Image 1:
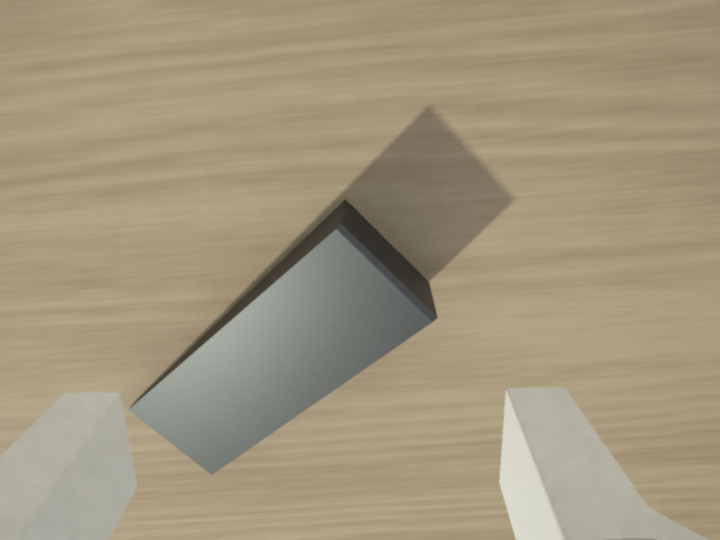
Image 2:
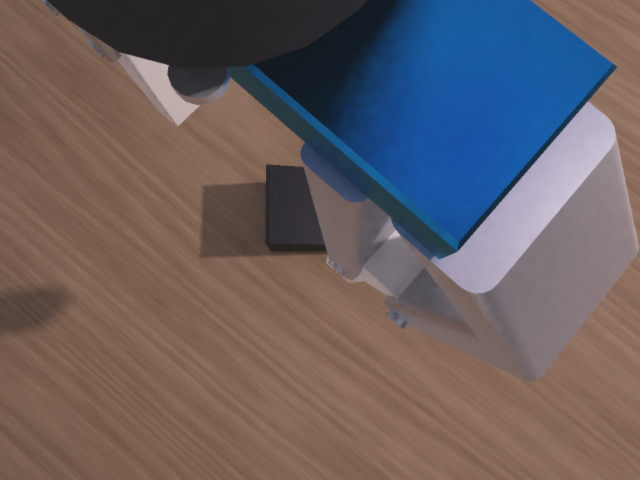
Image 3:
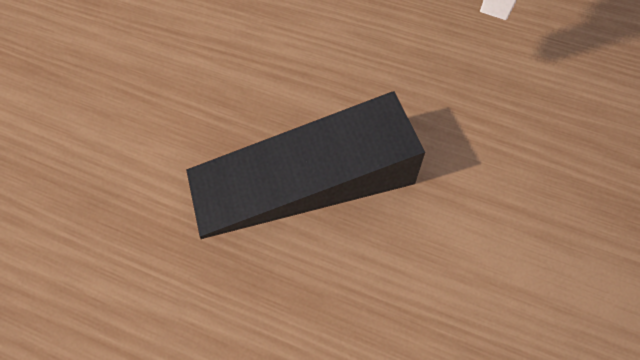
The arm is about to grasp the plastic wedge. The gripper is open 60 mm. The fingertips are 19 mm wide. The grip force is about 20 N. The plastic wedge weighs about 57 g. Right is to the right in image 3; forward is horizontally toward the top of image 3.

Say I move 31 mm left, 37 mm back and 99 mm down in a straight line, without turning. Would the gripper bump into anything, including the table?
Yes
